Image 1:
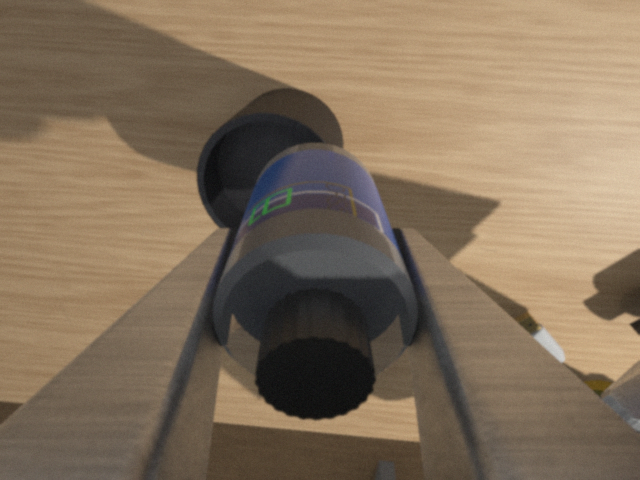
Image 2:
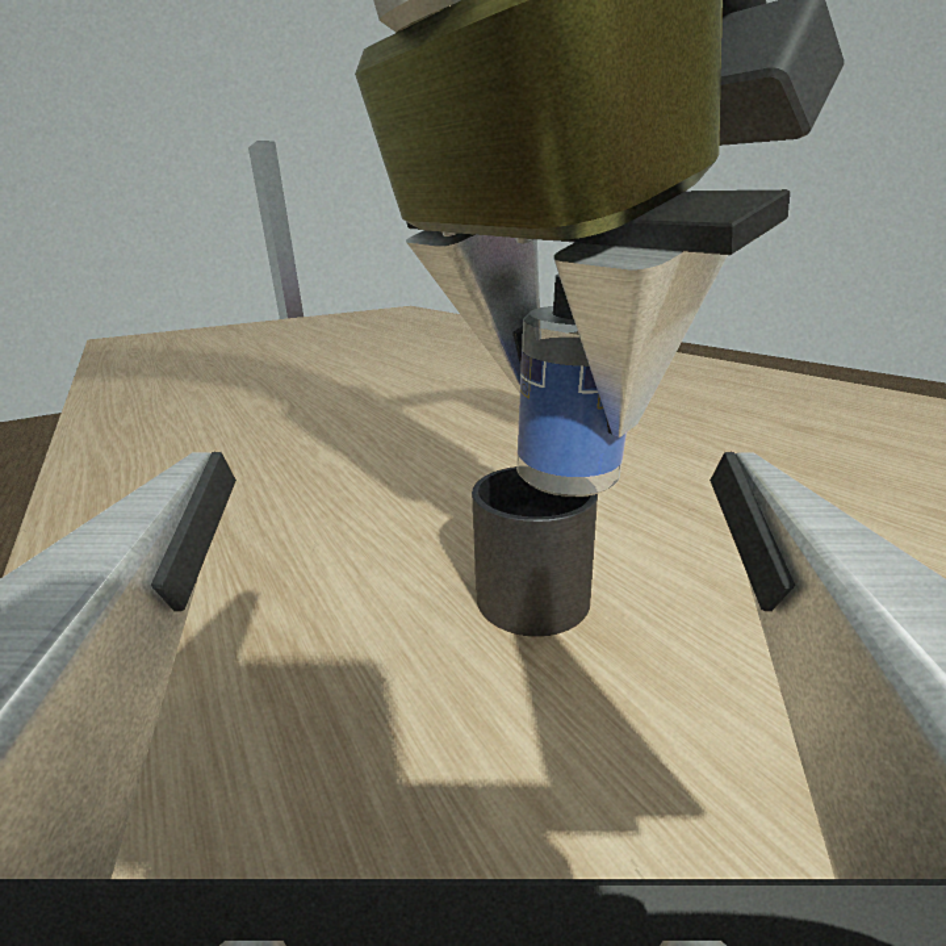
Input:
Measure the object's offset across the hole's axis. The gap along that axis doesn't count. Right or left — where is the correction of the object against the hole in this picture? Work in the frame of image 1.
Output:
Left
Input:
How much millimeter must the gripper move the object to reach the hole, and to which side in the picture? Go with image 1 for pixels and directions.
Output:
16.1 mm to the left
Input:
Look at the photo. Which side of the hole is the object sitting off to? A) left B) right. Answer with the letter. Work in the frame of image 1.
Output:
B
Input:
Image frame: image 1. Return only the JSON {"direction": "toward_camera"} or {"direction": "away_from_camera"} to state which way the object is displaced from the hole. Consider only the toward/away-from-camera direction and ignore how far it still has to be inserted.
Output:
{"direction": "toward_camera"}
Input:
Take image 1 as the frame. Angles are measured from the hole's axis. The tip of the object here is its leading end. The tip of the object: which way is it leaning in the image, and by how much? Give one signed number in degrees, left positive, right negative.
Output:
4°
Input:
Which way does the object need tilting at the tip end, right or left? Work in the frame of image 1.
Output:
Right
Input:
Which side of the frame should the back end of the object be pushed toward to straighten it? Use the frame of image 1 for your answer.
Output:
Left
